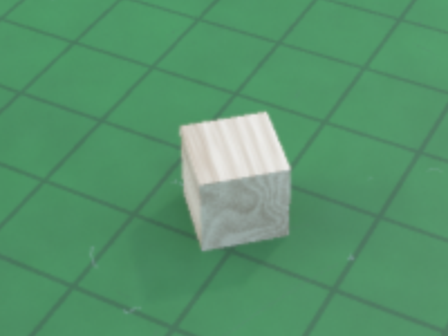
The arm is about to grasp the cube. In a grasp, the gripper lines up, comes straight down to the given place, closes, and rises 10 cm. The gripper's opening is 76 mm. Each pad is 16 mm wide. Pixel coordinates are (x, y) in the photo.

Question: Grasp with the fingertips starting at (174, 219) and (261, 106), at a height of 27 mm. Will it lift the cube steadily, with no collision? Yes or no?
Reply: Yes
